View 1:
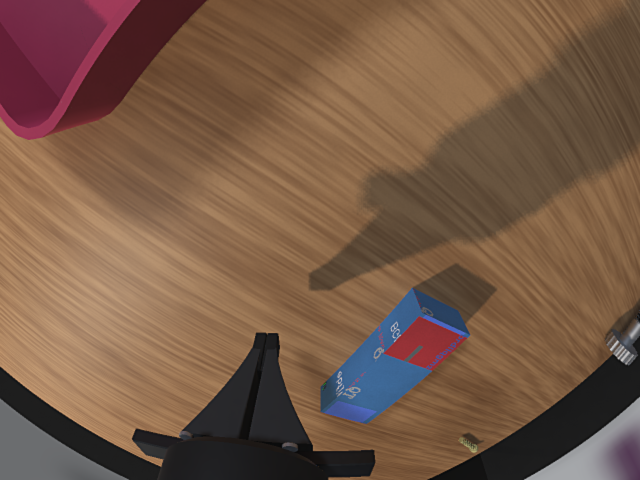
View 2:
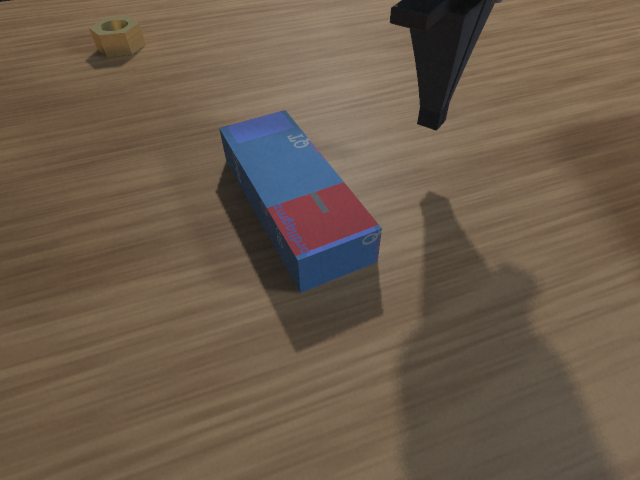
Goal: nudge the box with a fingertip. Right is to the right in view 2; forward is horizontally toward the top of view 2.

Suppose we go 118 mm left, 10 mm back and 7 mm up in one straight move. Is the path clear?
Yes
